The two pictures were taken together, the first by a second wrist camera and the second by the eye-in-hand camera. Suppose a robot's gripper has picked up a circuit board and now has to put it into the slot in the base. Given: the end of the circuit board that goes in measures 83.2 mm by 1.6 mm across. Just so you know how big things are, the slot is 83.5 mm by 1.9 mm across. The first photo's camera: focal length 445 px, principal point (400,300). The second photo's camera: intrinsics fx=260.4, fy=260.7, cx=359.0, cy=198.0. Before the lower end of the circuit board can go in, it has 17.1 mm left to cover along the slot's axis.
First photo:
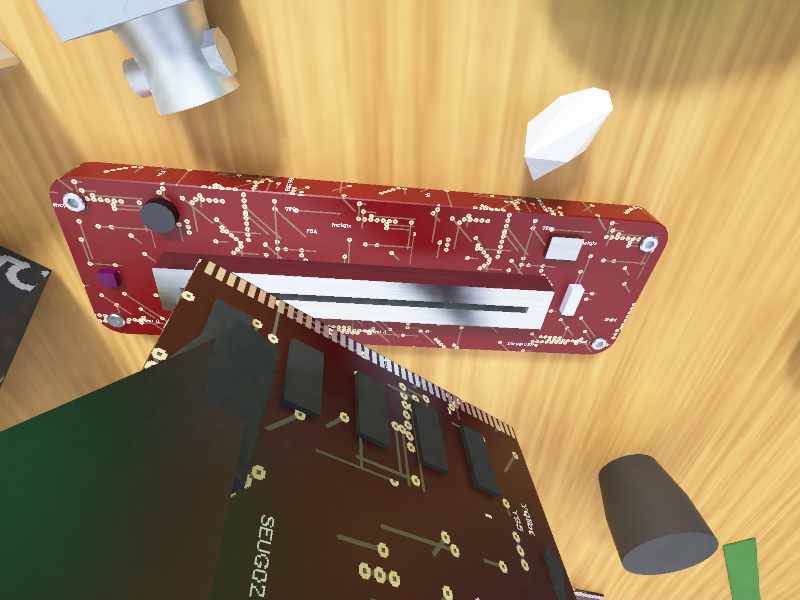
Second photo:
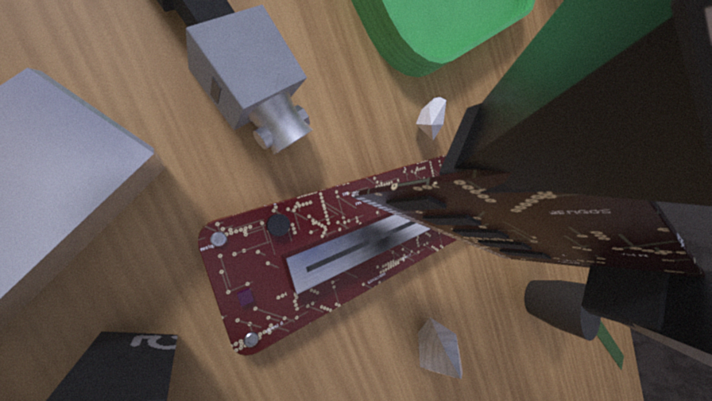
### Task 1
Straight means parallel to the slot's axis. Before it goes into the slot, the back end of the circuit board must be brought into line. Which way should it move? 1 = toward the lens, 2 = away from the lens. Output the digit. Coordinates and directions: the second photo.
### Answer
1
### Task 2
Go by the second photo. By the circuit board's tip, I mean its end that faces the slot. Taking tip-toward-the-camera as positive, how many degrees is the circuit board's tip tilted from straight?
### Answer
2 degrees
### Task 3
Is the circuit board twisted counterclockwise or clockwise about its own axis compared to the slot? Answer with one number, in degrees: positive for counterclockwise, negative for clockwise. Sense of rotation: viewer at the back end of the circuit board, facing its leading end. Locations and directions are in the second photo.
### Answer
-34
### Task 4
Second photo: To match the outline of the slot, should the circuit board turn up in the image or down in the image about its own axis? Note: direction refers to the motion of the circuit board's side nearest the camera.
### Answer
down
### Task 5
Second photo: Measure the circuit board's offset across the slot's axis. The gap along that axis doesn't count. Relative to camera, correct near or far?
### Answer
Near
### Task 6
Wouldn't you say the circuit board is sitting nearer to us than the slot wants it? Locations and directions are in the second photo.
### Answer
No
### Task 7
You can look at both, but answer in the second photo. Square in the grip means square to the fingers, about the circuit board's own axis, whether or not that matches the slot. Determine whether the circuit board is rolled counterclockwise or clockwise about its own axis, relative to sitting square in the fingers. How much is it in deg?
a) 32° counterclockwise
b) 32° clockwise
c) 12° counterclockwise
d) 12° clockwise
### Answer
c
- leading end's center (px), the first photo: (384,359)
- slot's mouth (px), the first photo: (361,300)
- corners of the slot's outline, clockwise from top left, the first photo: (187,288), (522,306), (520,312), (188,294)
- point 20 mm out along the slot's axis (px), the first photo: (358,359)
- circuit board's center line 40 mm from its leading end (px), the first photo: (404,552)
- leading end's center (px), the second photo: (444,232)
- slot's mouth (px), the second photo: (400,227)
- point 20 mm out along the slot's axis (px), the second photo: (439,231)
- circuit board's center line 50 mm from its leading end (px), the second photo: (645,239)
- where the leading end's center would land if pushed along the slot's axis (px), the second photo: (411,229)
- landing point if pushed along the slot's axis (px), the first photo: (383,310)
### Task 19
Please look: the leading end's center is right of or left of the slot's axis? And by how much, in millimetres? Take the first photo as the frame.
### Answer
right, 5 mm
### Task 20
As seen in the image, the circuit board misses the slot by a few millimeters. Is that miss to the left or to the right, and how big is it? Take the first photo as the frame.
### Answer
To the right, 5 mm
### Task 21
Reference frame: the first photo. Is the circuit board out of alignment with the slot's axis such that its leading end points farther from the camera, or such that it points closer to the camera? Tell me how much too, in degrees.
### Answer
farther, 1°
